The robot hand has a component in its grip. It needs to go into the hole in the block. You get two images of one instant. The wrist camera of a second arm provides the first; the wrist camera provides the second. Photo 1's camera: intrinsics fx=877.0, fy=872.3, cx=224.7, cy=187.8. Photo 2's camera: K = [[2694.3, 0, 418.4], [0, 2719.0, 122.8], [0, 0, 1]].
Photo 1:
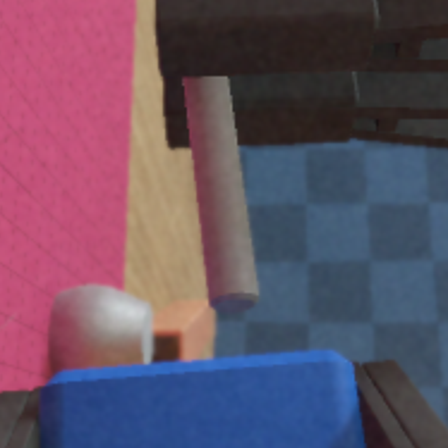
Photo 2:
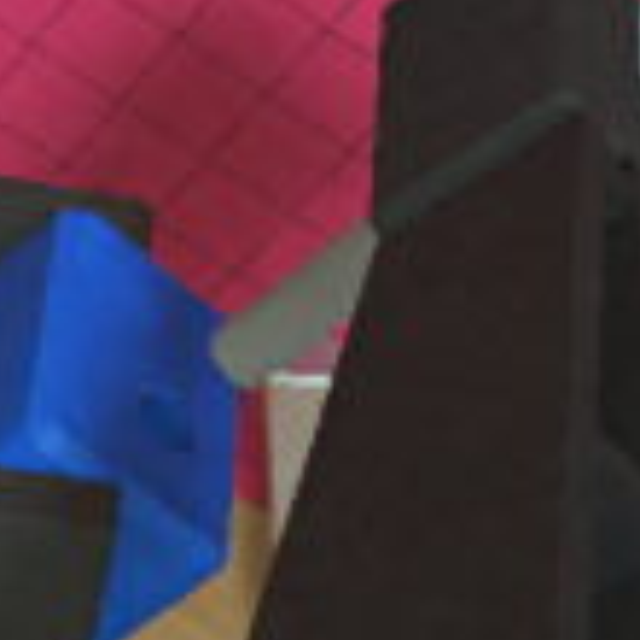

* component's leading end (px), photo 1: [234, 306]
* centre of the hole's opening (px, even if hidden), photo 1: [235, 386]
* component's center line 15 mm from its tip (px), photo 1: [218, 177]
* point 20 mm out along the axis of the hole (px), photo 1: [219, 204]
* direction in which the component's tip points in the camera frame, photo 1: [0.12, 0.88, -0.45]
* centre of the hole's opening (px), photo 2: [167, 420]
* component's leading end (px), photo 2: [231, 362]
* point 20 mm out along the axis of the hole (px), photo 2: [358, 277]
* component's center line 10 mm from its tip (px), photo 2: [329, 287]
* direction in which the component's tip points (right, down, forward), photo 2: [-0.73, 0.57, 0.38]
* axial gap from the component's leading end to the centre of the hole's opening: 8.0 mm
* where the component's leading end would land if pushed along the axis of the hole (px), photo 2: [157, 418]
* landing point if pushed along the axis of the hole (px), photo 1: [242, 383]

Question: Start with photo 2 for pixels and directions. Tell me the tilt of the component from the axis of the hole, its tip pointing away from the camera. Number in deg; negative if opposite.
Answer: -2

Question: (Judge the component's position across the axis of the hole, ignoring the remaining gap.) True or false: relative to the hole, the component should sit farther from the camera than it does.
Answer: True

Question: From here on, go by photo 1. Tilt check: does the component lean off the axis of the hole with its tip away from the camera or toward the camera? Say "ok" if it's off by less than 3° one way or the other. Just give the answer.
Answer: ok

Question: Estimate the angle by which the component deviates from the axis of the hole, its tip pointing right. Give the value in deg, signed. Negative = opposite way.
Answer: +2

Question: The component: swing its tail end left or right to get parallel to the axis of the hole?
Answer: right

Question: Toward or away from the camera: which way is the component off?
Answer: Toward the camera
